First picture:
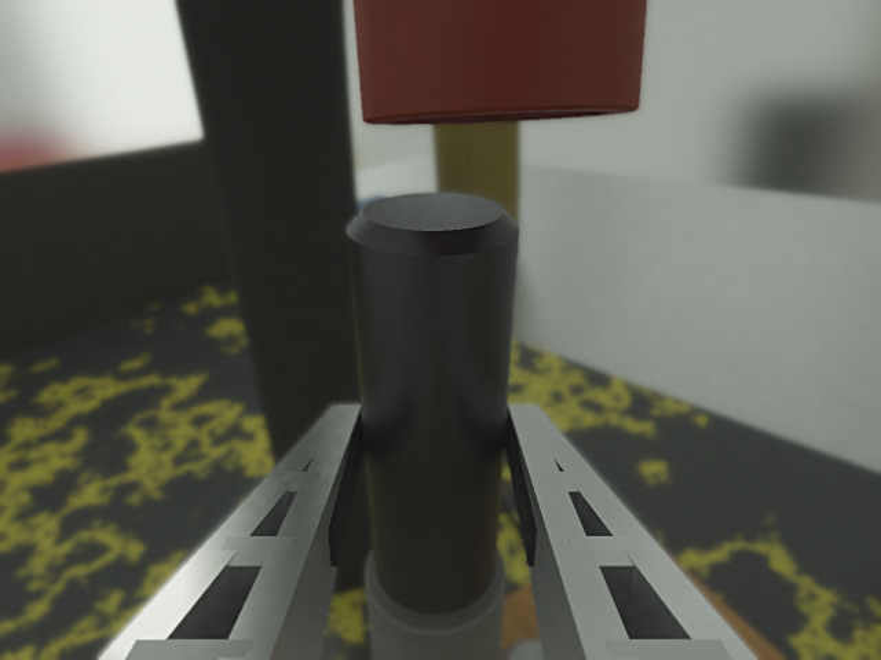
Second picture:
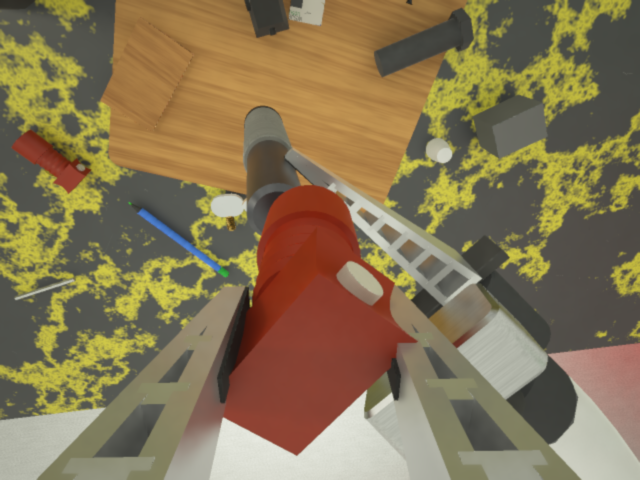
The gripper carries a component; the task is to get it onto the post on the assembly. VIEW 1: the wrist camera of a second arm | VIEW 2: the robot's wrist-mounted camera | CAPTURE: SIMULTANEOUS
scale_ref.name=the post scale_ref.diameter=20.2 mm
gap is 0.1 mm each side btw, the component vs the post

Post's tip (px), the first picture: (433, 209)
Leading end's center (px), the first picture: (497, 118)
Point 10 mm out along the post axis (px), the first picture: (432, 117)
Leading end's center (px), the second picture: (309, 226)
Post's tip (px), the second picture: (278, 215)
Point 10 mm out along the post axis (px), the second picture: (280, 228)
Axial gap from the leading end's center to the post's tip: 10.6 mm
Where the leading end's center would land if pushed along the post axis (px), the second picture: (305, 212)
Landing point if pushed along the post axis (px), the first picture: (492, 224)

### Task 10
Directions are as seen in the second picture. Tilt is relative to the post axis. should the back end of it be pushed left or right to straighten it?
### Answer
right

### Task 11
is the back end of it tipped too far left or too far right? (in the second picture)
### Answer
left

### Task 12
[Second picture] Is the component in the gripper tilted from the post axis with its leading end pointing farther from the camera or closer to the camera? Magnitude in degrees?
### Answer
6° farther

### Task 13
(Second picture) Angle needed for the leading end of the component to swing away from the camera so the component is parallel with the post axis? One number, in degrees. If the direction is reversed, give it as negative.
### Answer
-6
